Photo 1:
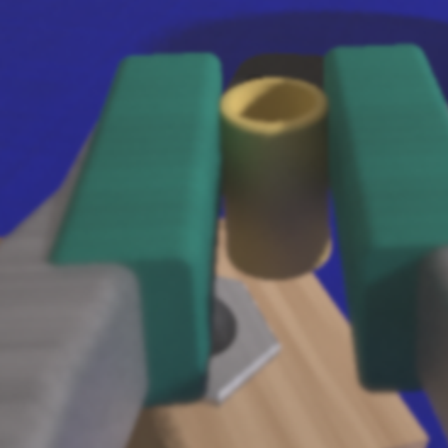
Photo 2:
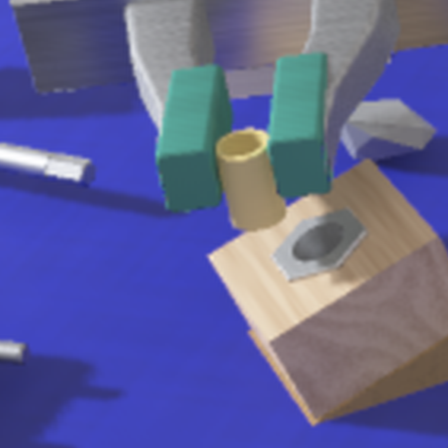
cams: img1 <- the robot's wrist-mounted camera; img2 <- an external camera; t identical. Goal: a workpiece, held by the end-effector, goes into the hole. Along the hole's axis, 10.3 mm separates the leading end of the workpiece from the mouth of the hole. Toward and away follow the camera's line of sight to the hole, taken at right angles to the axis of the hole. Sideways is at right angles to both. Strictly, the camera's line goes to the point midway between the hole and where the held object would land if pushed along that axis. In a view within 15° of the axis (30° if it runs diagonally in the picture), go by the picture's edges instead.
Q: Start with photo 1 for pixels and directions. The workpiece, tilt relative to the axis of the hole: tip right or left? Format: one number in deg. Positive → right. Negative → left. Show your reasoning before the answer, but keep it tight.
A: Tip at (278, 245)
10 mm back along its center line: (275, 159)
If it were straight, that would be at (300, 158)
The difference has a component of 24.0 px left
At about 10.1 px/mm, that's 24.0 / 10.1 = 2.4 mm
Its rear end leans asin(2.4 / 10) = 14° that way, so its tip points right
Answer: 14
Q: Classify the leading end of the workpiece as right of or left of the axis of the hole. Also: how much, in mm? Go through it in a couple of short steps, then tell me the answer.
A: Tip at (278, 245), hole at (184, 320)
Gap along the axis ≈ 10.3 mm
Pushed straight in, it lands at (257, 330)
Its miss has a component of 72.5 px right
Scale that way ≈ 9.61 px/mm
Offset = 72.5 / 9.61 = 7.5 mm
Answer: right, 7.5 mm
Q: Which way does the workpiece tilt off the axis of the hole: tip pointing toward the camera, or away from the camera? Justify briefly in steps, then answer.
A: If it were straight, the workpiece would be seen about 57° from end-on
It's seen about 53° from end-on
Its rear end leans 57 - 53 = 4° toward the camera, so its tip points away from the camera
Answer: away
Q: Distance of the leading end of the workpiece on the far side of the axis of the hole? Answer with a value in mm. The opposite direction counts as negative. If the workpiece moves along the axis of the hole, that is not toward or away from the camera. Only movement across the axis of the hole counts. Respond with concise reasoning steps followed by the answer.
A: Photo 1: tip at (278, 245), hole at (184, 320)
Photo 2: tip at (259, 215), hole at (318, 241)
Let g be the gap along the axis, d the offset away from photo 1's camera, and s the offset to the right in photo 1
s ≈ 7.5 mm
In photo 1 it looks 8.5 mm out along the axis: 0.78 g + 0.62 d - 0.03 s = 8.5
In photo 2 it looks 9.9 mm out along the axis: 0.84 g - 0.49 d + 0.23 s = 9.9
Solving: g = 10.3 mm, d = 1.1 mm
Answer: 1.1
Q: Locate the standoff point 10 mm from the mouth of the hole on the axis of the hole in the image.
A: (203, 237)
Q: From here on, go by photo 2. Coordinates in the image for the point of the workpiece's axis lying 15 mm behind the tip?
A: (243, 149)
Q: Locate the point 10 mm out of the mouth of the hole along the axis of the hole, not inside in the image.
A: (296, 203)
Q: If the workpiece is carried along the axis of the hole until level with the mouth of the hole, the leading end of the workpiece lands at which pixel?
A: (282, 254)
